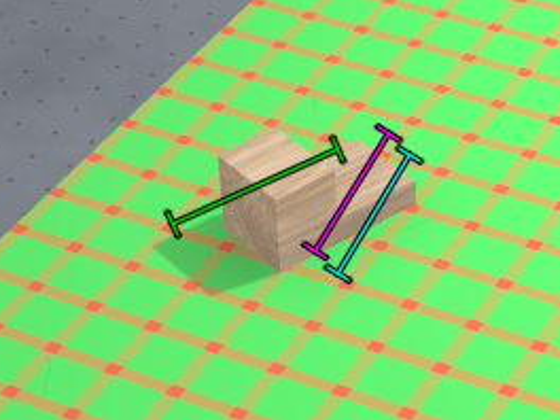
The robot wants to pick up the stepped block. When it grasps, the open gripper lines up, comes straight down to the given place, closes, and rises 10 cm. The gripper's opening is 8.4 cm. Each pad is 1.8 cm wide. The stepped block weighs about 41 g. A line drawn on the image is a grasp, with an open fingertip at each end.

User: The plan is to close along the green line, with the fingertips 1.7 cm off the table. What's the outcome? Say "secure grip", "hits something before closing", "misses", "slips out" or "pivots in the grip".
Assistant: secure grip
